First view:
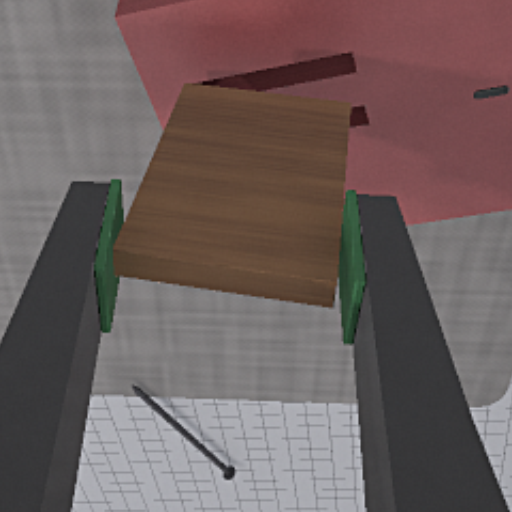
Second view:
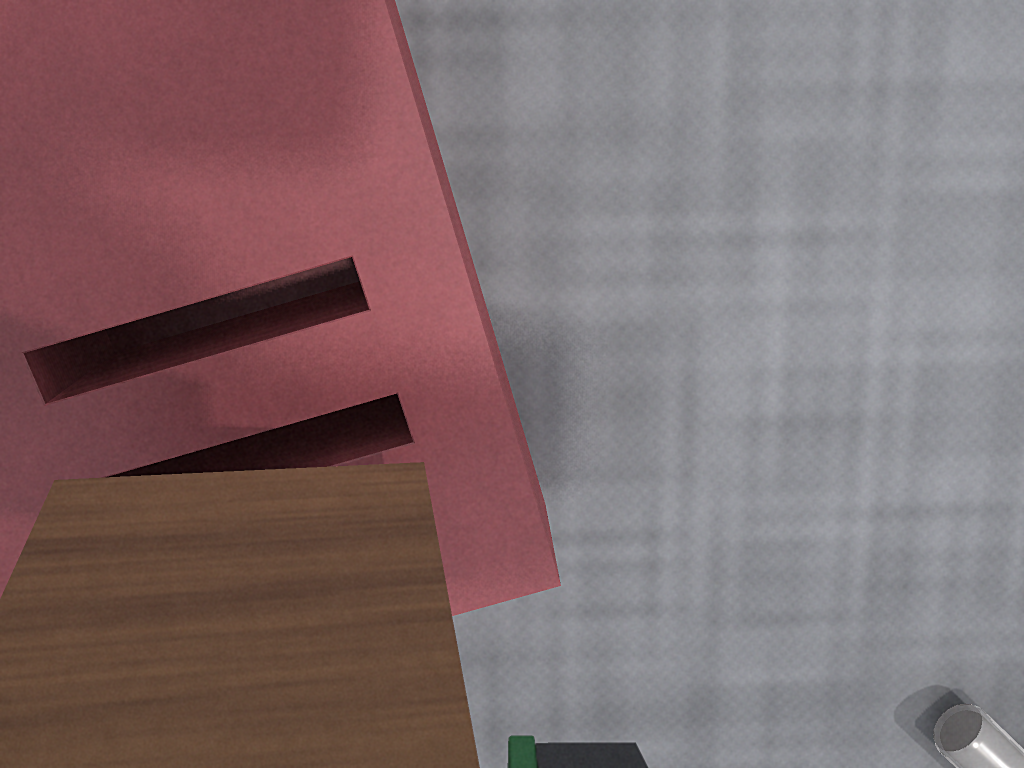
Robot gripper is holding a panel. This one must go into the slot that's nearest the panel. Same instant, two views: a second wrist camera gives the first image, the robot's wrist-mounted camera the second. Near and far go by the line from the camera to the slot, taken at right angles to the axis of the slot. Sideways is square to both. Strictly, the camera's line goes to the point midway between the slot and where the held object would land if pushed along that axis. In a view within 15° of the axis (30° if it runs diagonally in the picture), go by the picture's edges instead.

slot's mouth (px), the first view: [274, 78]
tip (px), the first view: [266, 103]
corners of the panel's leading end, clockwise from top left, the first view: [184, 82], [351, 102], [348, 124], [184, 104]
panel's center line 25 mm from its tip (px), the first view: [251, 160]
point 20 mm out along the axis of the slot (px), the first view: [274, 132]
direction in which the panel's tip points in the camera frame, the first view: [0.18, -0.49, 0.85]
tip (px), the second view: [246, 493]
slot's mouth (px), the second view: [246, 463]
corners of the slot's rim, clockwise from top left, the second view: [79, 485], [397, 393], [413, 442], [100, 532]
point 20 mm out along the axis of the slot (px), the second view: [206, 531]
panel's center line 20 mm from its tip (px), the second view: [233, 602]
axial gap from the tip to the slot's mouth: 9.6 mm
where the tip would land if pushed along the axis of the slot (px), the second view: [263, 463]
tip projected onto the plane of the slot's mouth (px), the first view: [266, 78]

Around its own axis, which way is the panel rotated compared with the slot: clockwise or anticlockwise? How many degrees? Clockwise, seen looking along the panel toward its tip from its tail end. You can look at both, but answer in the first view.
17° clockwise

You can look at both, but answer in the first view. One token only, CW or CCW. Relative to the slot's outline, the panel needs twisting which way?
CCW

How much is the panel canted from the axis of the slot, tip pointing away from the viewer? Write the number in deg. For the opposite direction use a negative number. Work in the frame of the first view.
10

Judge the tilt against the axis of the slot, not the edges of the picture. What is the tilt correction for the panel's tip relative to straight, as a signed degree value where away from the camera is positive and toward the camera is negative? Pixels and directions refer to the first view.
-10°

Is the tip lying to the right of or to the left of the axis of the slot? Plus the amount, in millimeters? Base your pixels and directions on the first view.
1.9 mm left

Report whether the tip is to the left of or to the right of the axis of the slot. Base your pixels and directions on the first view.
left

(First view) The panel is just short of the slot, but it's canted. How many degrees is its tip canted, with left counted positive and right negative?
-7°

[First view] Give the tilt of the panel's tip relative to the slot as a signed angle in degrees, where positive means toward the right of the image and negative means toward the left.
+7°
